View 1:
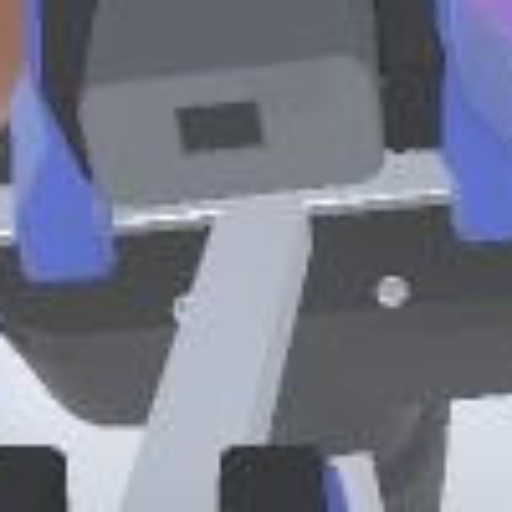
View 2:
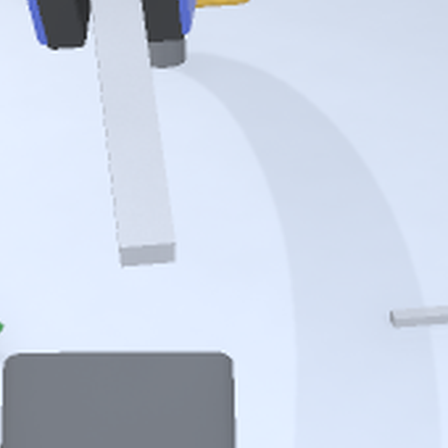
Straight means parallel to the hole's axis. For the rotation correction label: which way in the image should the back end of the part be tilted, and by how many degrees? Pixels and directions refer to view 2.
Right, 6°

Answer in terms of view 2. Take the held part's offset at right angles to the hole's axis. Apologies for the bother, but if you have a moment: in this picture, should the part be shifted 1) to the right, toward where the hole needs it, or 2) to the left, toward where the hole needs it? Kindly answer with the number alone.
2

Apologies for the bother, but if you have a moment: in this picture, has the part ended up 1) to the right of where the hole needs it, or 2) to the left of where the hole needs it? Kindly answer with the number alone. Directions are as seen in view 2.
1

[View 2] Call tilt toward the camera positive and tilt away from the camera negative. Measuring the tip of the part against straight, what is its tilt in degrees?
+8°

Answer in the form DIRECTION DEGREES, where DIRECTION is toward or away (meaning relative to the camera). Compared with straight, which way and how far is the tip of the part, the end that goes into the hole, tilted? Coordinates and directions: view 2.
toward 8
